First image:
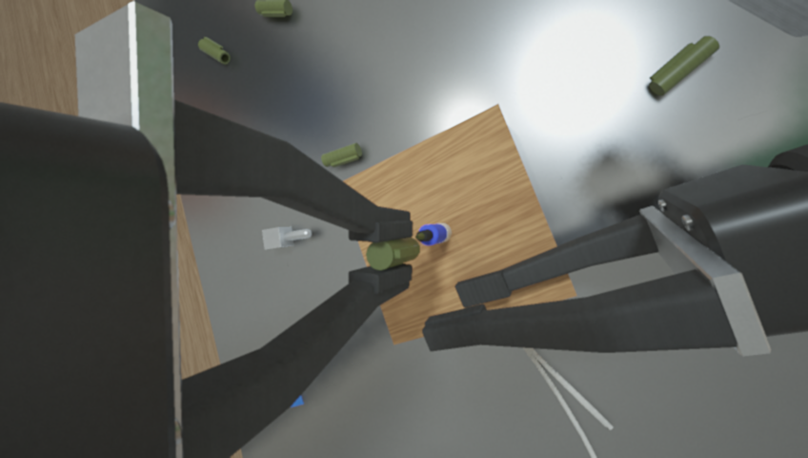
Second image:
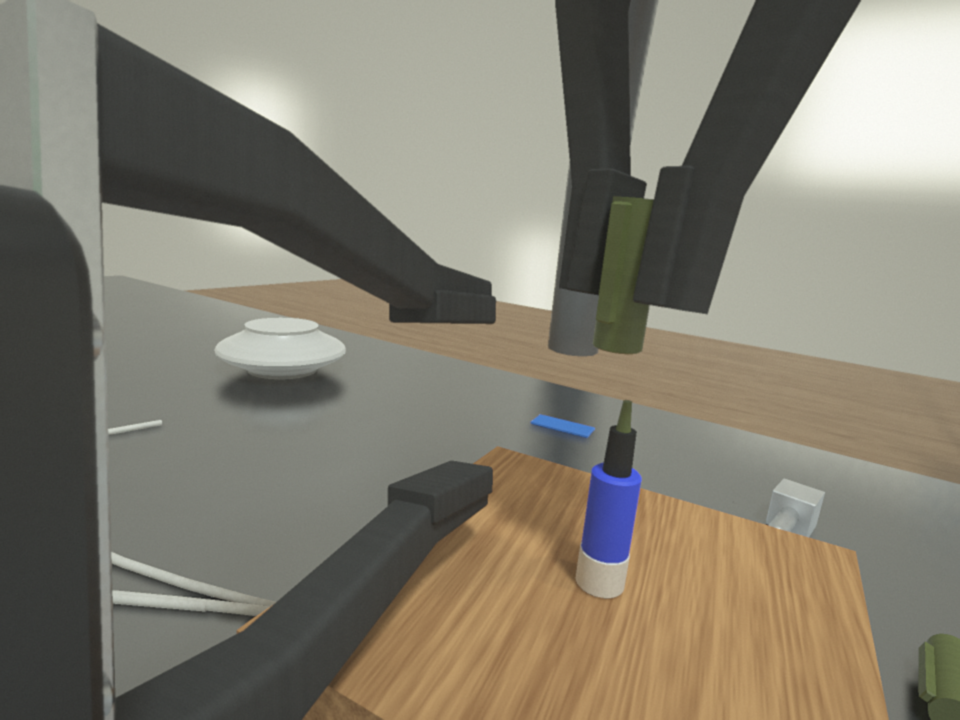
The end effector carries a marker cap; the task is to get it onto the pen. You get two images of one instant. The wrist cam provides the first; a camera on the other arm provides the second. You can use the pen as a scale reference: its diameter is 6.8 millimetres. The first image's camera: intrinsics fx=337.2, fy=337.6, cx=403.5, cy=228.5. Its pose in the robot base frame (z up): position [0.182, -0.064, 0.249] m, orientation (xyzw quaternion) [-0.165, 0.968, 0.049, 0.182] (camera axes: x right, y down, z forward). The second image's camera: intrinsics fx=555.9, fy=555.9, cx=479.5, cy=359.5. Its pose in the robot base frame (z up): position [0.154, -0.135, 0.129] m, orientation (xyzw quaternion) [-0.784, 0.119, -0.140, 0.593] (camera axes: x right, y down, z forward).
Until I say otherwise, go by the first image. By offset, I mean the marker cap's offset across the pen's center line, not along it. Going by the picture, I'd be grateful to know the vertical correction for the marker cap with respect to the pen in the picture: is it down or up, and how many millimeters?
Up, 4.8 mm
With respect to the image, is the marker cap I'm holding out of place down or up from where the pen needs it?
down
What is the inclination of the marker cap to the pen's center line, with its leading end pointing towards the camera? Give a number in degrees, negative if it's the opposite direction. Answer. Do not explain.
-1
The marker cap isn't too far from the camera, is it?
Yes, it is.
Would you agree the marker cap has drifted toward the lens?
No
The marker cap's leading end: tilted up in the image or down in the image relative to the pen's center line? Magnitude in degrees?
1° down
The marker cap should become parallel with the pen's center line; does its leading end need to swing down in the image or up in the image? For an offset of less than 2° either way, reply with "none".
none
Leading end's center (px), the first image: (408, 248)
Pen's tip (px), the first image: (417, 237)
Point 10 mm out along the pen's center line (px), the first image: (409, 238)
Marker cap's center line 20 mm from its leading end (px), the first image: (392, 252)
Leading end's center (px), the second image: (617, 347)
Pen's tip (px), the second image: (627, 401)
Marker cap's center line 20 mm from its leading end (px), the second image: (630, 260)
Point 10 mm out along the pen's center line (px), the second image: (634, 359)
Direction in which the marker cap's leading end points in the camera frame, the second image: [-0.08, 0.96, 0.28]
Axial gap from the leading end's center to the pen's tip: 11.4 mm
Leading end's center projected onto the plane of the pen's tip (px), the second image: (610, 394)
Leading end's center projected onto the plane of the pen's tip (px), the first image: (417, 246)
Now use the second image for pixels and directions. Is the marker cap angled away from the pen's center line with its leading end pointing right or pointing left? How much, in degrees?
0°
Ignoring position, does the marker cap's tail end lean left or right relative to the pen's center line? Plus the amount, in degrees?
0°
